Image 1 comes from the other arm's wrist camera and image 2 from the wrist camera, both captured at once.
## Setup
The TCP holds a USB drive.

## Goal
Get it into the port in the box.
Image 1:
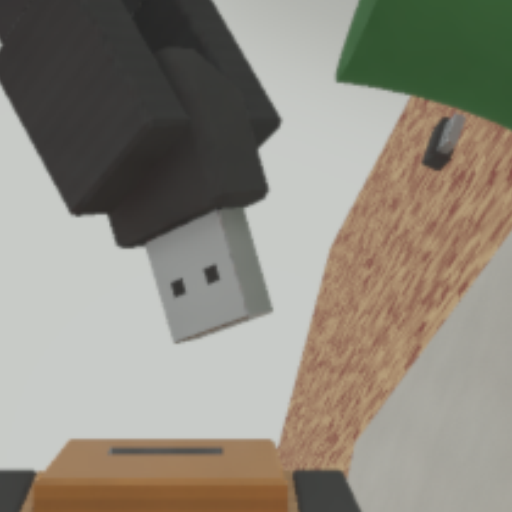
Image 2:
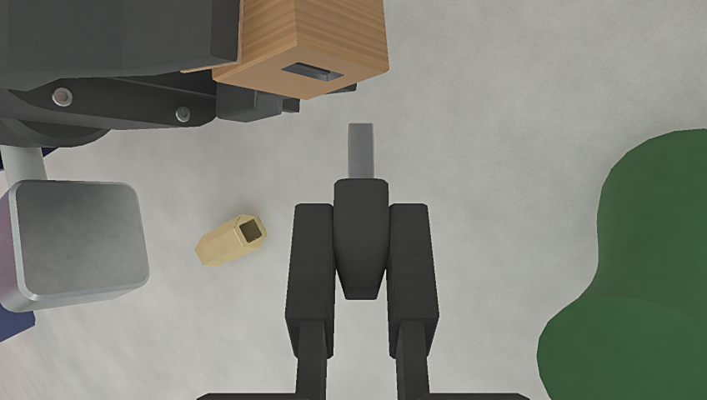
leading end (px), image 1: [222, 328]
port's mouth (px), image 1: [165, 450]
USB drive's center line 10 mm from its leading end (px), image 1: [197, 241]
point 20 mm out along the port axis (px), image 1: [163, 264]
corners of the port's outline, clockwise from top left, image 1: [110, 446], [222, 446], [222, 455], [106, 455]
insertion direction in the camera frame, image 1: [0.00, 0.98, 0.20]
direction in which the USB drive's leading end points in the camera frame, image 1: [0.28, 0.96, 0.06]
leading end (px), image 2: [360, 138]
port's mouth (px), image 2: [313, 72]
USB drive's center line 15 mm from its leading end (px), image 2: [360, 213]
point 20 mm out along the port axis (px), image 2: [322, 178]
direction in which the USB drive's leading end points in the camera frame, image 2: [0.00, -0.93, 0.37]
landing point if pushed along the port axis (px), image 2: [354, 71]
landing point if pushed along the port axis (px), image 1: [222, 443]
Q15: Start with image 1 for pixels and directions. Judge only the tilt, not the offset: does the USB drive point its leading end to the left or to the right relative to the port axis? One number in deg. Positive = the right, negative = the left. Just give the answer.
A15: 16
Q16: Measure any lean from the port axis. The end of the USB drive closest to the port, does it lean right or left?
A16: It leans right.
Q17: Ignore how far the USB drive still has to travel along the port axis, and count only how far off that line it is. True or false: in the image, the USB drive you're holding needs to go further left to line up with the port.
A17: True
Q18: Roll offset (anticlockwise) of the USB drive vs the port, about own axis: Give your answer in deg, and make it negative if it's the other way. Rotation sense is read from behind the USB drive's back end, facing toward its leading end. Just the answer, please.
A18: -42
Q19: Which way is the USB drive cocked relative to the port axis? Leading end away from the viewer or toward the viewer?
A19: toward
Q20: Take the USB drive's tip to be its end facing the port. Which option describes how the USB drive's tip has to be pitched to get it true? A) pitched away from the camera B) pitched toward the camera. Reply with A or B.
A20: A
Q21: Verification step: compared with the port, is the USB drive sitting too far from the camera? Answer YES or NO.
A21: YES
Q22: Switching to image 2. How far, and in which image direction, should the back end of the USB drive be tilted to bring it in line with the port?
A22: 5° to the right
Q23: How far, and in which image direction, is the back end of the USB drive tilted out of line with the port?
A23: 5° to the left
